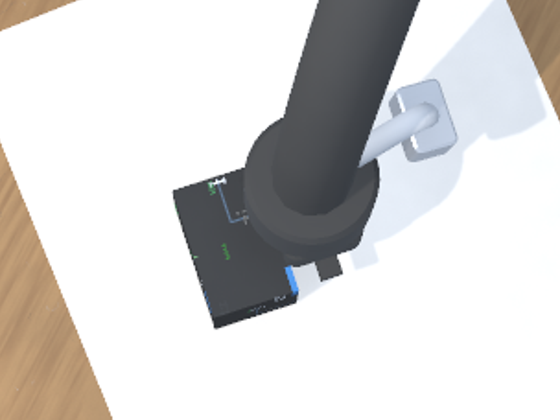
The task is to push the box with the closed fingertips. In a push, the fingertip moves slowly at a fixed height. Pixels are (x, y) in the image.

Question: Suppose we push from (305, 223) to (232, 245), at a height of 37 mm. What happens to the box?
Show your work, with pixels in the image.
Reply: In the image, it goes mostly left.
The center of mass is at (235, 247).
The push's line passes through the center of mass.
Pushing left, through the center of mass, slides it with almost no turn.
Answer: It slides along with almost no turn.
